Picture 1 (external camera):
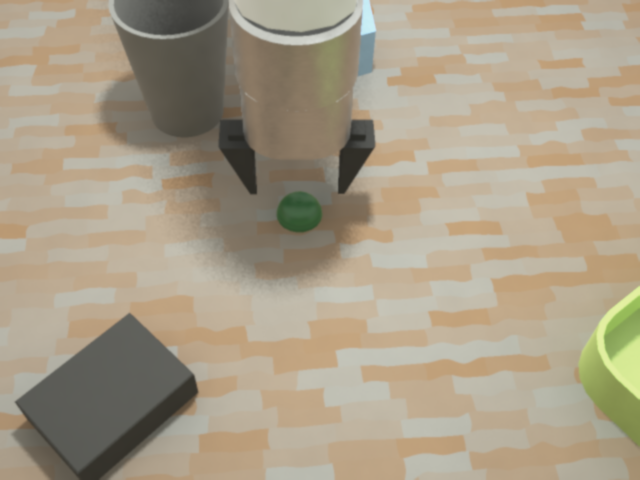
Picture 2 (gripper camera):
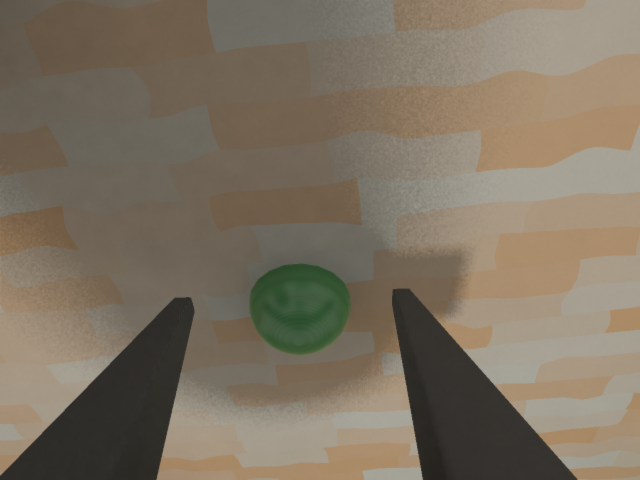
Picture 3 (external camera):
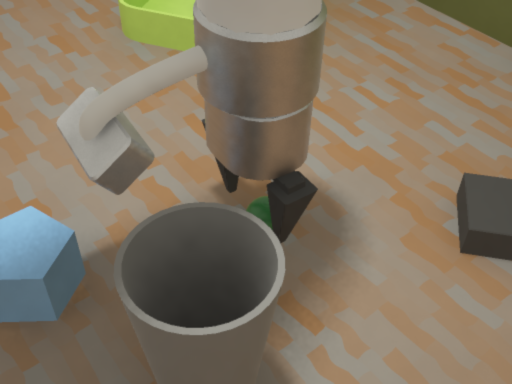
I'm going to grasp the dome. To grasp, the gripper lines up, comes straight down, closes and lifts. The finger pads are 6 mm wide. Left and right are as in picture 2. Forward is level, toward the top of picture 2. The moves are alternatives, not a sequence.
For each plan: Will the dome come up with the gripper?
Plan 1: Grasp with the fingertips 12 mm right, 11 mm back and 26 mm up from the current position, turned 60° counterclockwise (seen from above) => No.
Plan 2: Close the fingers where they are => No.
